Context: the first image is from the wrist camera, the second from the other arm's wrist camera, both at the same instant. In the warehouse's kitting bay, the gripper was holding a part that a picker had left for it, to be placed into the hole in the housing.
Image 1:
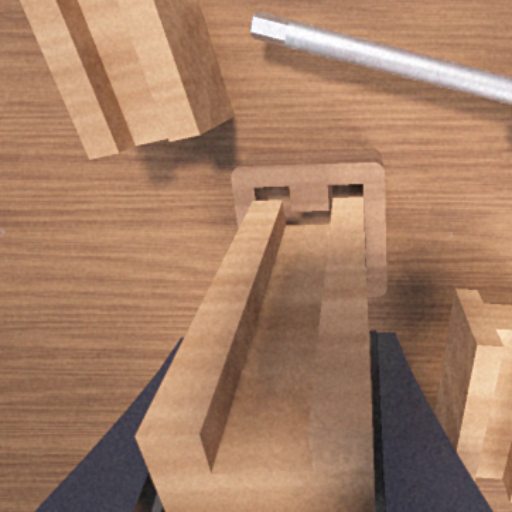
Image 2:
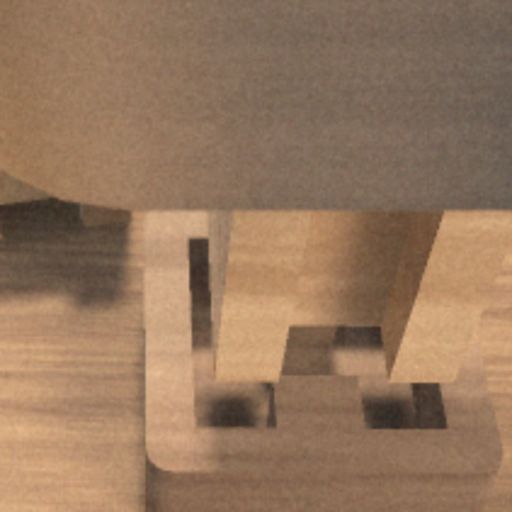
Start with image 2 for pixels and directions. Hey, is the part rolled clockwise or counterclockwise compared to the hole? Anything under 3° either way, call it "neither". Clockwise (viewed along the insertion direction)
neither
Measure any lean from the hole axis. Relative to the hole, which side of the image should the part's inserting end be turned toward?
Right
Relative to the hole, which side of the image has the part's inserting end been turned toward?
Left
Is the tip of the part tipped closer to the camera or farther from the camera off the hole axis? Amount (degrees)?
6° farther
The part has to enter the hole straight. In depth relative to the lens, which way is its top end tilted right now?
Toward the lens
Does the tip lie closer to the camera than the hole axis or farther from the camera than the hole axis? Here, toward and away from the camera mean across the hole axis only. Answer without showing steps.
Farther
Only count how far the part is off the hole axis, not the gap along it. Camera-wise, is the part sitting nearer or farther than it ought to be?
farther
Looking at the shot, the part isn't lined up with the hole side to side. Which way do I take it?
Left
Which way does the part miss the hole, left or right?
right
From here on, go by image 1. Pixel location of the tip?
(312, 245)
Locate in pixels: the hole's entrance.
(312, 235)
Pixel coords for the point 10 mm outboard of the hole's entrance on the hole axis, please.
(308, 250)
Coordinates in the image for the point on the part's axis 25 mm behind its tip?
(302, 304)
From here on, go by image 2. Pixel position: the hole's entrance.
(309, 326)
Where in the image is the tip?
(322, 281)
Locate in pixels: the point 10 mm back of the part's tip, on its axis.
(332, 239)
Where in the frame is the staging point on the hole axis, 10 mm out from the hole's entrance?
(316, 281)
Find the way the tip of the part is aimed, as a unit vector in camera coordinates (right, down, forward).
[0.02, 0.62, 0.79]
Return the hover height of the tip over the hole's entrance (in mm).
9.0
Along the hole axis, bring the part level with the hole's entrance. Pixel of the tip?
(316, 321)
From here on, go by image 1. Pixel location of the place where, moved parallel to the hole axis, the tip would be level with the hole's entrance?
(315, 232)
